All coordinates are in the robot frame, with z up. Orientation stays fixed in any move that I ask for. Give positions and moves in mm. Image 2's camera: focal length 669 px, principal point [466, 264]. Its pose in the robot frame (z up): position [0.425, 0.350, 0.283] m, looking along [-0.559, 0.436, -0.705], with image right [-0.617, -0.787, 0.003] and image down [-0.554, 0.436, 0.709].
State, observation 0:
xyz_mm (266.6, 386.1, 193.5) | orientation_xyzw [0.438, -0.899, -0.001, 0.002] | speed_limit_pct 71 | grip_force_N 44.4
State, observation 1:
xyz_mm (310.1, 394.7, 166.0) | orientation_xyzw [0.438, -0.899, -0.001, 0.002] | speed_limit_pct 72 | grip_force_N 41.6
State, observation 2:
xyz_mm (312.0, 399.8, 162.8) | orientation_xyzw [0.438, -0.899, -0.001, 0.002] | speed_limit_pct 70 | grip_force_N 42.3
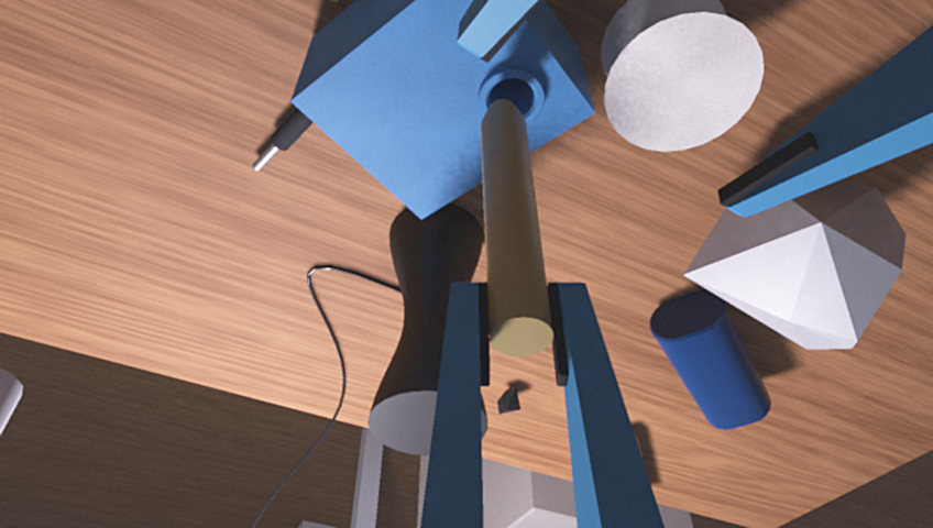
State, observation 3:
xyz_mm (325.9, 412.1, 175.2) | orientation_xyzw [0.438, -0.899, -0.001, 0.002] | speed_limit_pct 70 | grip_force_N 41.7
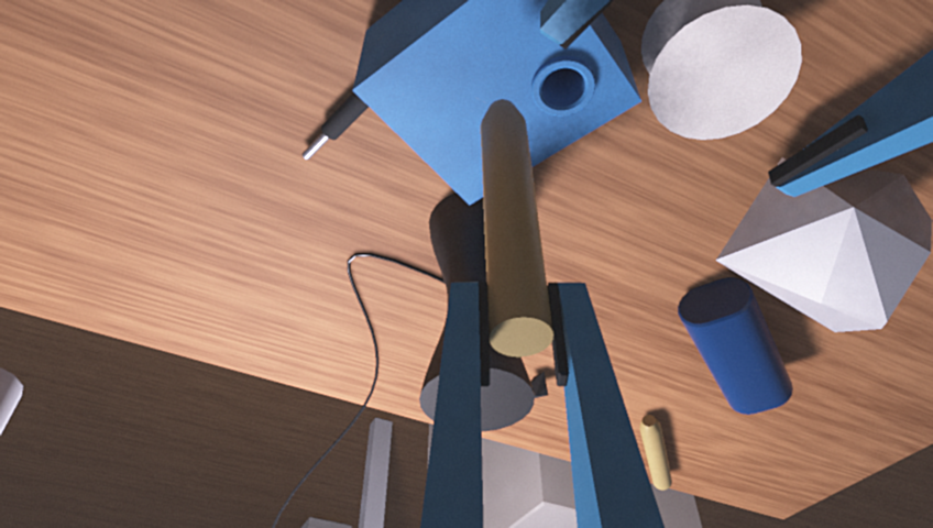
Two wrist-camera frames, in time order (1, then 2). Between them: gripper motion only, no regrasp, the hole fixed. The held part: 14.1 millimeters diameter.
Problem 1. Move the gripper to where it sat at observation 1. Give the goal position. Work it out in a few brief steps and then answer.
Now at (325.9, 412.1, 175.2)
Move by (-15.8, -17.4, -9.2)
x: 325.9 - 15.8 = 310.1
y: 412.1 - 17.4 = 394.7
z: 175.2 - 9.2 = 166.0
Final answer: (310.1, 394.7, 166.0)
